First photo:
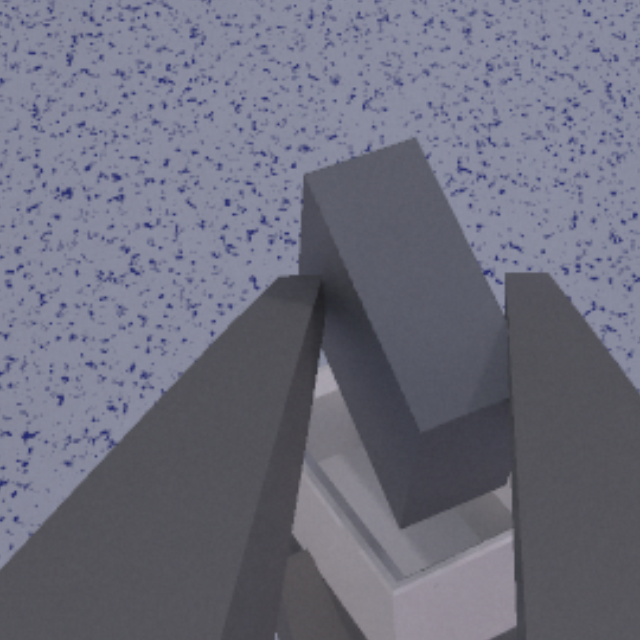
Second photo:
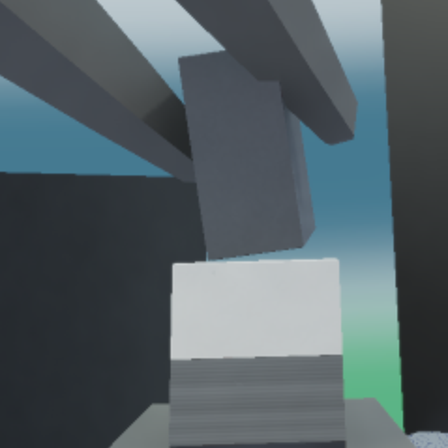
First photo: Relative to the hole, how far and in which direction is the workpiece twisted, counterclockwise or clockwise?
It's twisted 5° clockwise.
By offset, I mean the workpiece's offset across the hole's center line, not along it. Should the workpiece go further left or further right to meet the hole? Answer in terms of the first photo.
left
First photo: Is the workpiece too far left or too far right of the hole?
right
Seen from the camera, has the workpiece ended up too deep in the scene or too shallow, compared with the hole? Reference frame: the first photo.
Too shallow
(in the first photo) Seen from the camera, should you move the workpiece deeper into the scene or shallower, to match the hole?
Deeper
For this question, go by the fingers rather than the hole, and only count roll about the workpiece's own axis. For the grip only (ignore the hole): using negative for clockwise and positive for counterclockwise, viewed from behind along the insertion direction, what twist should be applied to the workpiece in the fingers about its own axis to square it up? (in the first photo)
-24°
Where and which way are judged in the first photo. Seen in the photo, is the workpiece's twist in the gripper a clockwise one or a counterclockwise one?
It's a counterclockwise twist.
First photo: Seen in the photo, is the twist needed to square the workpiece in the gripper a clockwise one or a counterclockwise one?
It's a clockwise twist.
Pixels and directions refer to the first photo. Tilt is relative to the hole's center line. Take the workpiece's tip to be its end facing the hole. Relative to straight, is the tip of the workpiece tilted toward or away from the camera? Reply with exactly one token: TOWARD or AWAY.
AWAY
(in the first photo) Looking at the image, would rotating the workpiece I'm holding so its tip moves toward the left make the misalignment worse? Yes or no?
Yes
